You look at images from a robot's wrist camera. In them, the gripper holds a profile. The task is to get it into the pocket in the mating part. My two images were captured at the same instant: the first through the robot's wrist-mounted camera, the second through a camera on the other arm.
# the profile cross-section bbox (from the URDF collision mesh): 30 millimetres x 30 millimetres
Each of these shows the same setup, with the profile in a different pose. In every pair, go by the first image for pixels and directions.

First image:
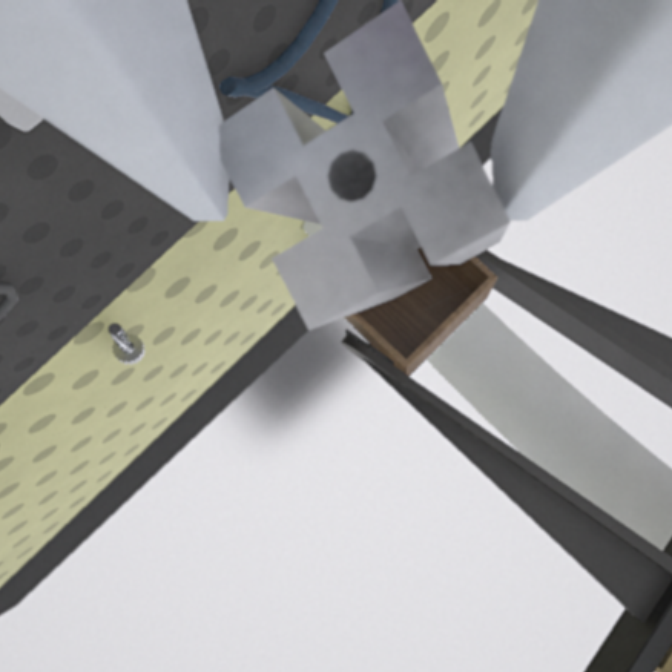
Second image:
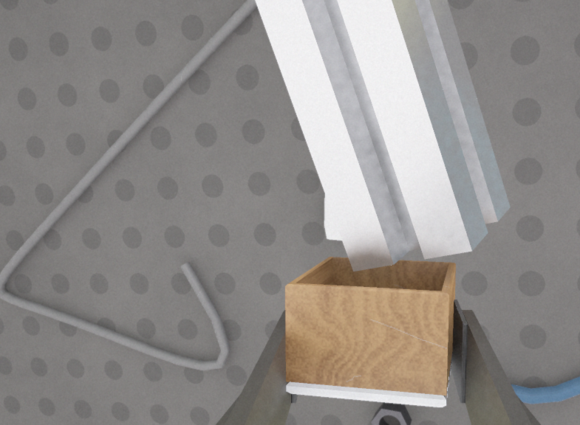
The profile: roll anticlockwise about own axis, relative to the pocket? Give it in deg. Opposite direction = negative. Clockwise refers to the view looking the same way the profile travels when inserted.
-19

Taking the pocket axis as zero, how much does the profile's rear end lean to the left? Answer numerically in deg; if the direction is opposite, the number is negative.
7

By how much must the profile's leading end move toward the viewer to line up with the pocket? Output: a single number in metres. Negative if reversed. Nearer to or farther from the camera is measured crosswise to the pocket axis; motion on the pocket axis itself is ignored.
0.0136

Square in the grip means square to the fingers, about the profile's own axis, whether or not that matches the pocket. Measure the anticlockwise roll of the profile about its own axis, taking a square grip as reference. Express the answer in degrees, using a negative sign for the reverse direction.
28

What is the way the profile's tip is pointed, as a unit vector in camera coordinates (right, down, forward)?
[0.22, -0.18, 0.96]

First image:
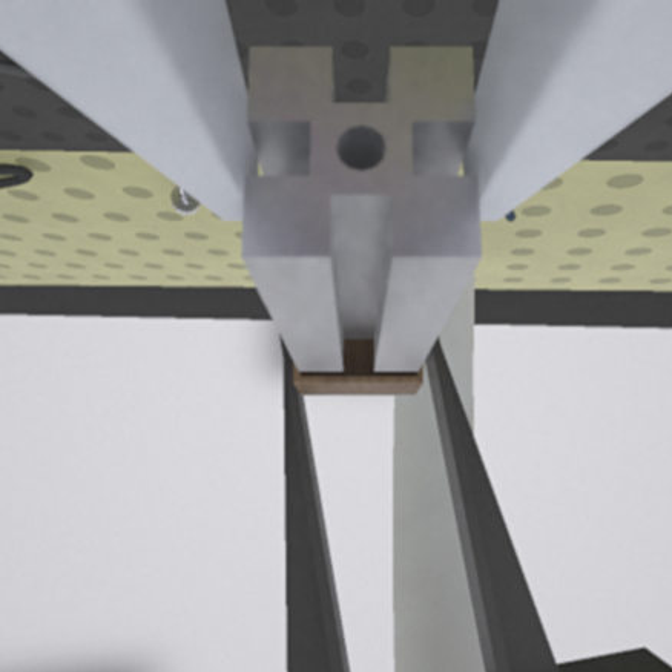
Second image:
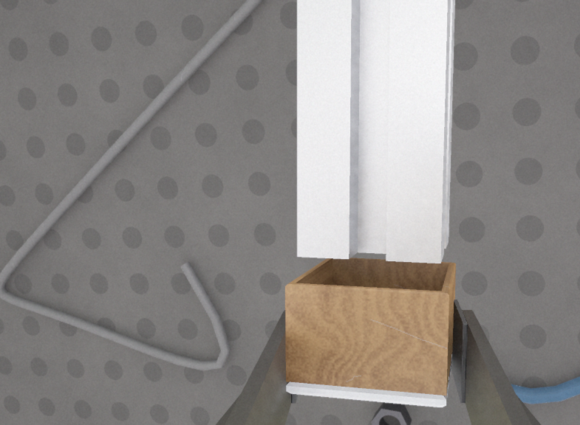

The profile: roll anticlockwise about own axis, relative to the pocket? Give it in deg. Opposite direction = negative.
0

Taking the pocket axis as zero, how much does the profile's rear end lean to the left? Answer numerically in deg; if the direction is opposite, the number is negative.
0

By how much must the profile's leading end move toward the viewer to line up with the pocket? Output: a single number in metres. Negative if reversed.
0.0000

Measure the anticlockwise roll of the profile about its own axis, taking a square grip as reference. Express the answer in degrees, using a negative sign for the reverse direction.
0

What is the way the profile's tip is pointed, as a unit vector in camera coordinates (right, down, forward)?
[0.00, 0.20, 0.98]

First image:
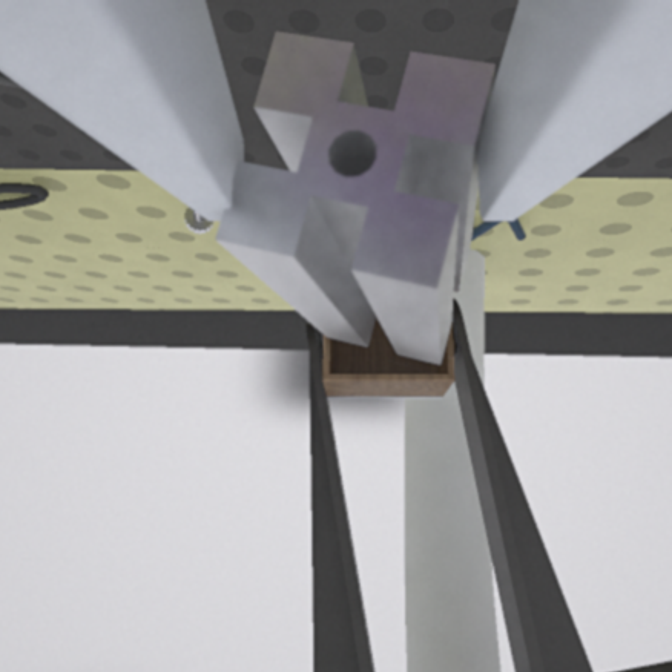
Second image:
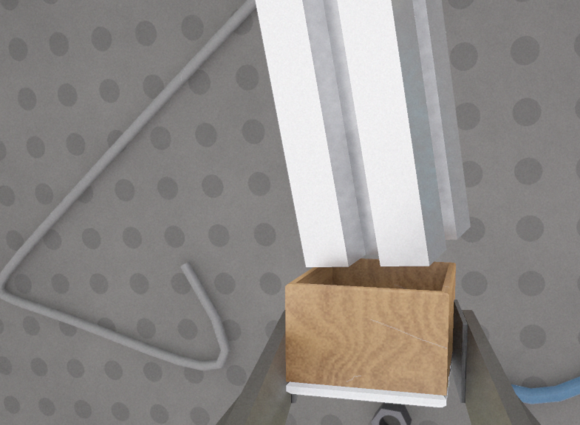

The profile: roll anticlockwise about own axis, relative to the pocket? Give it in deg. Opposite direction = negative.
-16

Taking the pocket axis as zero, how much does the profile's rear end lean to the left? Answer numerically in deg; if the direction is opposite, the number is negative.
7

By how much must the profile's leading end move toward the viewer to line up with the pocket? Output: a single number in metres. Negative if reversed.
0.0047

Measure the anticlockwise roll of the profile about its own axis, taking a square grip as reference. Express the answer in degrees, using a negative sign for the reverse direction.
-15

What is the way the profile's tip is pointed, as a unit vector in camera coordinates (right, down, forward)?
[0.15, 0.12, 0.98]
